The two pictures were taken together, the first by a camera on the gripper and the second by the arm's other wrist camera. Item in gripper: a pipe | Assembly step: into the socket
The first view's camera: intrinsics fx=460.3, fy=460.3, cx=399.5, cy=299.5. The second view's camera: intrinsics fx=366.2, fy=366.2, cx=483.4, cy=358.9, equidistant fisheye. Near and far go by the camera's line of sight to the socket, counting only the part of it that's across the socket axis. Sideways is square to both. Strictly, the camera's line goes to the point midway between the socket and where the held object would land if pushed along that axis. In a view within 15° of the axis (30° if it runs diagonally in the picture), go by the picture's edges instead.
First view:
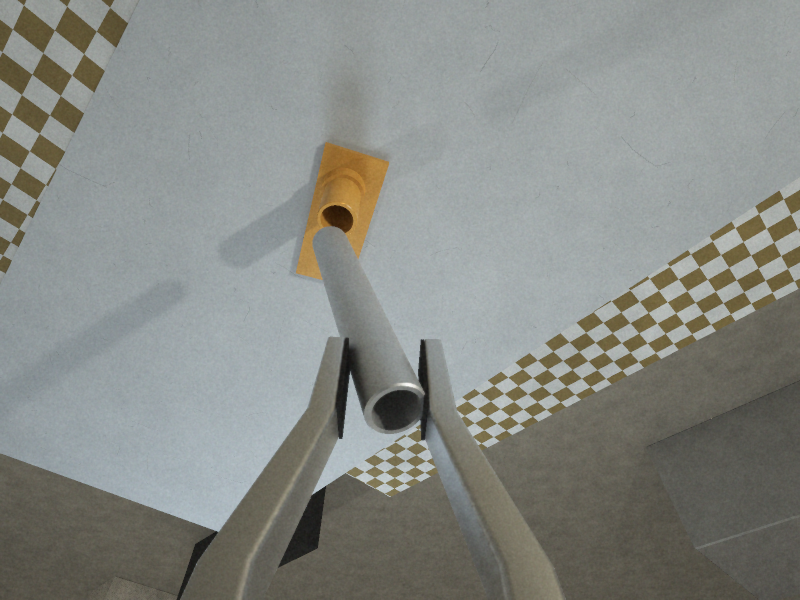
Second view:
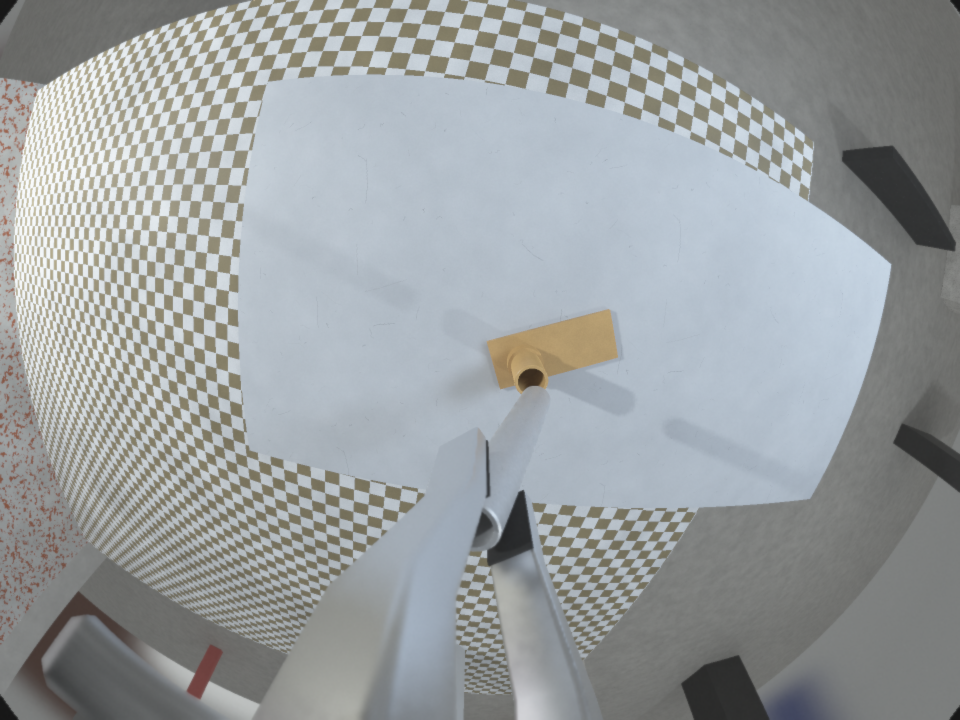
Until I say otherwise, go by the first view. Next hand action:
Swing the pipe's back end 12 deg left and 13 deg away from the camera, pivoting on its tip. Shift the pipe 1 mm right and 1 mm away from the camera. Then push it straight in.
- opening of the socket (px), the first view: (336, 220)
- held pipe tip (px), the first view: (330, 243)
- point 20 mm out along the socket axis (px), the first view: (332, 241)
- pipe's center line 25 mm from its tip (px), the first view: (339, 265)
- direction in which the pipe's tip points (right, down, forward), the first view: [-0.27, -0.46, 0.84]
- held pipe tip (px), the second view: (535, 400)
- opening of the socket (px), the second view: (531, 381)
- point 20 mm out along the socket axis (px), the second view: (536, 395)
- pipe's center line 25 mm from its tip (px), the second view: (527, 415)
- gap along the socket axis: 24 mm
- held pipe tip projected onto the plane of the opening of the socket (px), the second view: (529, 383)
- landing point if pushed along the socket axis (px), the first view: (336, 217)

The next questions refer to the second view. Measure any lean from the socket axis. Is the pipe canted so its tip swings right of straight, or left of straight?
Right

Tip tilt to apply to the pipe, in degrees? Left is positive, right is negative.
+12°

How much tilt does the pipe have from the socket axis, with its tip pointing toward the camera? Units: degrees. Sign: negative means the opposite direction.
-13

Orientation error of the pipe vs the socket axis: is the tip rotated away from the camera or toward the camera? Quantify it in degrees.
13 deg away
